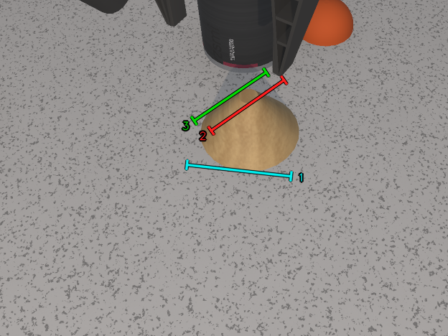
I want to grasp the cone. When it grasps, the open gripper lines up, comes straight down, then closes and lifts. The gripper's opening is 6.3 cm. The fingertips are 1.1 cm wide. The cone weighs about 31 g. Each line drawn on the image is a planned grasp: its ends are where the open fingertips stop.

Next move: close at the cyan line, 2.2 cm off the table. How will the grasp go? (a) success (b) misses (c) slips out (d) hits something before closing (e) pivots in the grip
b
